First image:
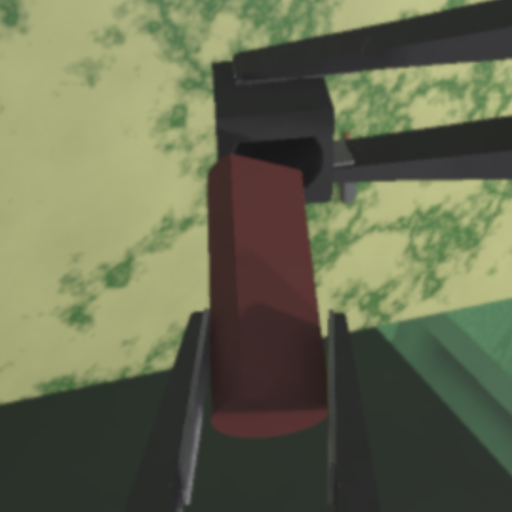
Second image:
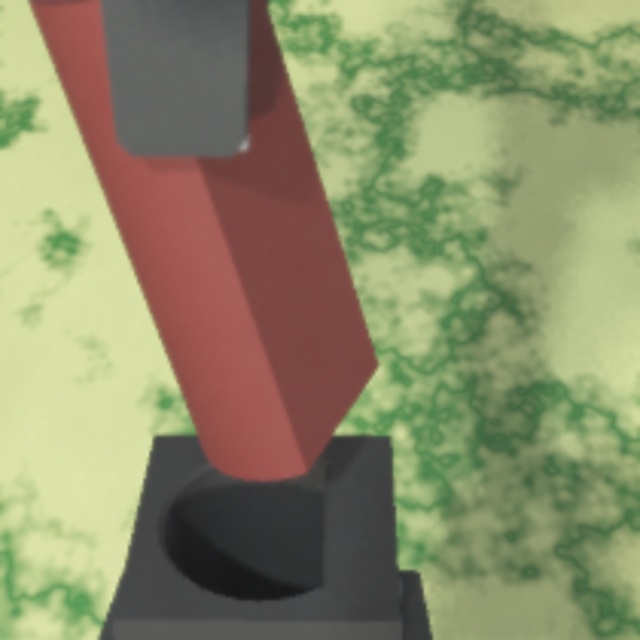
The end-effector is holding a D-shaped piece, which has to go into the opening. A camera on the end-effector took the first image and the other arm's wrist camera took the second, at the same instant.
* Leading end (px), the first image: (254, 177)
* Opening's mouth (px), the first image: (276, 162)
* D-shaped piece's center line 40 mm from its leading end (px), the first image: (268, 370)
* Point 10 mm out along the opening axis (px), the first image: (282, 191)
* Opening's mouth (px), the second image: (265, 518)
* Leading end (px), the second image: (296, 412)
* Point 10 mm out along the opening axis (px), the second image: (264, 435)
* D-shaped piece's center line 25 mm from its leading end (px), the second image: (219, 191)
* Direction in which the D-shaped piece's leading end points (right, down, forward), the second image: [0.26, 0.89, 0.38]
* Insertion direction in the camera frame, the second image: [-0.02, 0.91, 0.42]
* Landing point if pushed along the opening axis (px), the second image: (297, 479)
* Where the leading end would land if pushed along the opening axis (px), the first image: (250, 153)
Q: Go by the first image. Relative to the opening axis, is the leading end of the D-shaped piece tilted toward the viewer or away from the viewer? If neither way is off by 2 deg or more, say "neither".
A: Toward
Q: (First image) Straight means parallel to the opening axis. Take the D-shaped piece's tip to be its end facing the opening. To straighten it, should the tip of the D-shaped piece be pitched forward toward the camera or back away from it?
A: The tip should be pitched back away from the camera.
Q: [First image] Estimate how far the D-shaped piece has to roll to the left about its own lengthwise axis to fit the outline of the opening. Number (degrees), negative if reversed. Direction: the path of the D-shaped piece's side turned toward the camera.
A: 27
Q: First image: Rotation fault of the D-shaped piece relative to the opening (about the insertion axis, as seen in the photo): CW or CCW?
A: CW
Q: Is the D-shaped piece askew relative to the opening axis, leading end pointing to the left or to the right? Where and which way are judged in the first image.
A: Right
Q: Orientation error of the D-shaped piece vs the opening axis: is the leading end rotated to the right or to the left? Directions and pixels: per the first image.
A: Right
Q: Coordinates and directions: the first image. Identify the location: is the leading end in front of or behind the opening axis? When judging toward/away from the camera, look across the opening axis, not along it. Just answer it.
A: In front
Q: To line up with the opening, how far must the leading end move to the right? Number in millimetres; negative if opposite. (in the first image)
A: 5.3
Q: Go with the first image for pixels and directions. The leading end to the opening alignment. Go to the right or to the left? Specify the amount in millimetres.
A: Right, 5.3 mm
